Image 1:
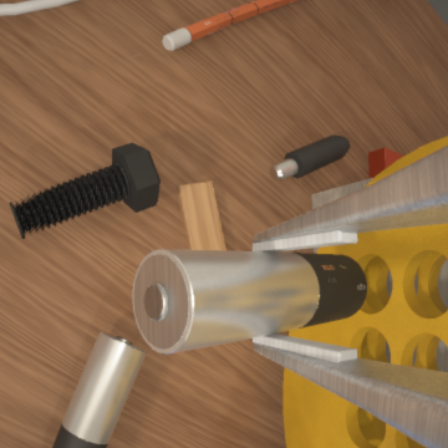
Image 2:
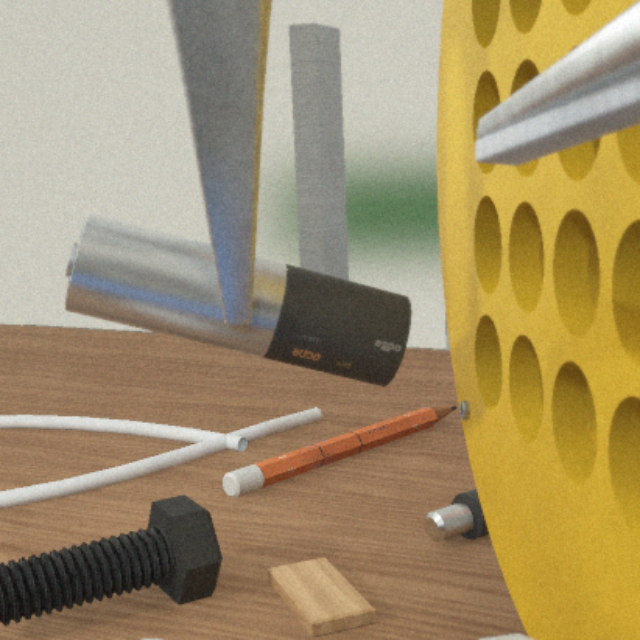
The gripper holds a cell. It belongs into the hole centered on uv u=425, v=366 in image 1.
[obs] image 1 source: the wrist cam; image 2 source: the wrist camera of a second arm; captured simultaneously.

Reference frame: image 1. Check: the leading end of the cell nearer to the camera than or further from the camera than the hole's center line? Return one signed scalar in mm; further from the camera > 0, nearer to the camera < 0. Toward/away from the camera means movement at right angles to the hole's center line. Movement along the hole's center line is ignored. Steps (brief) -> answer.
Image 1: tip at (338, 286), hole at (425, 366)
Image 2: tip at (395, 341), hole at (525, 257)
Let g be the gap along the axis, d the offset away from image 1's camera, and s the offset downward in image 1
s ≈ -29.2 mm
In image 1 it looks 21.3 mm out along the axis: 0.6 g + 0.79 d + 0.14 s = 21.3
In image 2 it looks 29.5 mm out along the axis: 0.95 g - 0.02 d - 0.32 s = 29.5
Solving: g = 21.5 mm, d = 15.8 mm
So: 15.8

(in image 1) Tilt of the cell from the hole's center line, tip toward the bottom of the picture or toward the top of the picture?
up

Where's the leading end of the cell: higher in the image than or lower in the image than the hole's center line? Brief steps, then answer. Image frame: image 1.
Tip at (338, 286), hole at (425, 366)
Gap along the axis ≈ 21.6 mm
Pushed straight in, it lands at (382, 285)
Its miss has a component of 85.8 px toward the top of the picture
Scale that way ≈ 2.94 px/mm
Offset = 85.8 / 2.94 = 29.2 mm
So: higher

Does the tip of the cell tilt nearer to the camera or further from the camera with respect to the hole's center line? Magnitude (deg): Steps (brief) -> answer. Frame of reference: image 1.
If it were straight, the cell would be seen about 48° from end-on
It's seen about 30° from end-on
Its back end leans 48 - 30 = 18° nearer to the camera, so its tip points further from the camera
So: 18° further
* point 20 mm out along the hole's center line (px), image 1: (386, 376)
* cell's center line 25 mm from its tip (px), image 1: (293, 290)
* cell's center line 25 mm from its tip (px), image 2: (287, 314)
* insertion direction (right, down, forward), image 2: [0.98, -0.07, 0.19]
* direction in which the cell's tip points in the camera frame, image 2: [0.93, 0.23, 0.27]
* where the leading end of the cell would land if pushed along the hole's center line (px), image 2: (488, 335)

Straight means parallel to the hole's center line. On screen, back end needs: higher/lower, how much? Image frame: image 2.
Lower, 17°

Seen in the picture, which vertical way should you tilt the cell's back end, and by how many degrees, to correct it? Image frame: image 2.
Down, 17°
